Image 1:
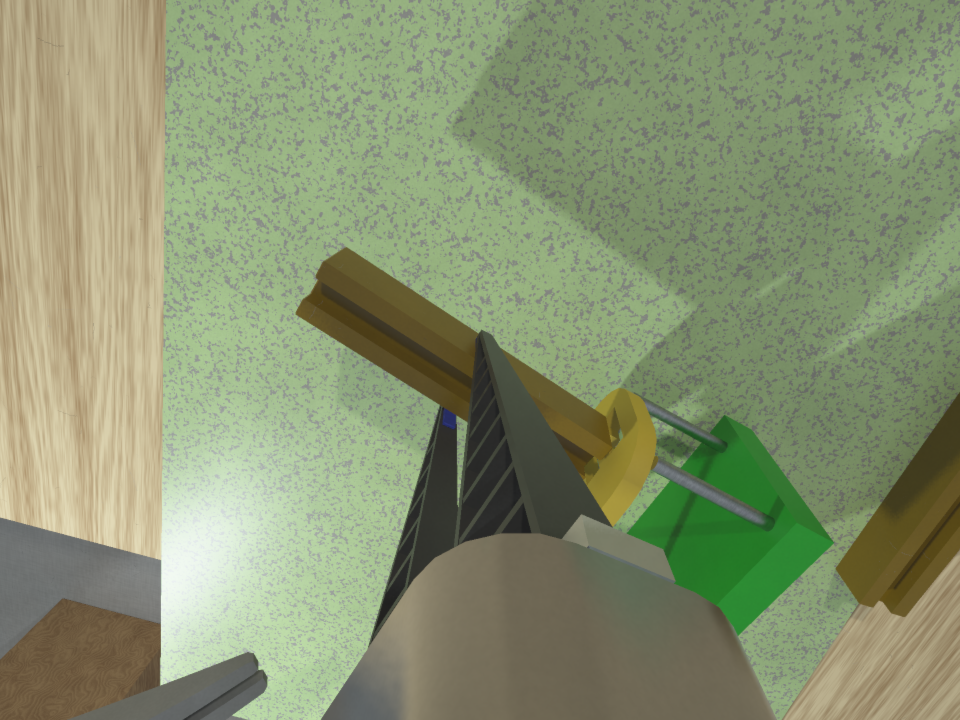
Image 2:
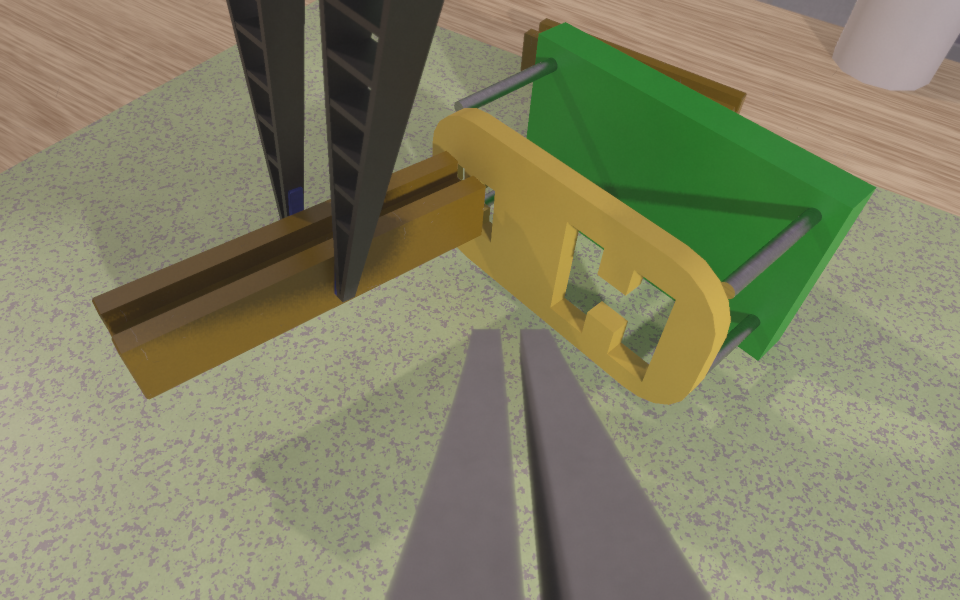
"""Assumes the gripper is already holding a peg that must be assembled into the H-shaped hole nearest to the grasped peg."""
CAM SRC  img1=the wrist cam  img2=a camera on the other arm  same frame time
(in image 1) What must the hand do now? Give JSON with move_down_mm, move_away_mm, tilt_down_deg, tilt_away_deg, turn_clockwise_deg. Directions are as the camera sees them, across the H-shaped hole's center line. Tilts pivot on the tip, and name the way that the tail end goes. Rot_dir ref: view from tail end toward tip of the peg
{"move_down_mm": -4.1, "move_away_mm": 5.1, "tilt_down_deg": 5, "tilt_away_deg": 2, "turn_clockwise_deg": -1}
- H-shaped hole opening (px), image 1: (601, 444)
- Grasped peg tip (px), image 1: (591, 452)
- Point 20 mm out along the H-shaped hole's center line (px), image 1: (554, 420)
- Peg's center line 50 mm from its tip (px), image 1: (475, 378)
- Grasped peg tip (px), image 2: (465, 192)
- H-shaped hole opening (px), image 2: (469, 200)
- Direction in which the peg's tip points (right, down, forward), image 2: [0.79, -0.43, 0.43]
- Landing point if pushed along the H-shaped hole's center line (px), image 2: (473, 188)
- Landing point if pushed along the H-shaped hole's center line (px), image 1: (600, 457)
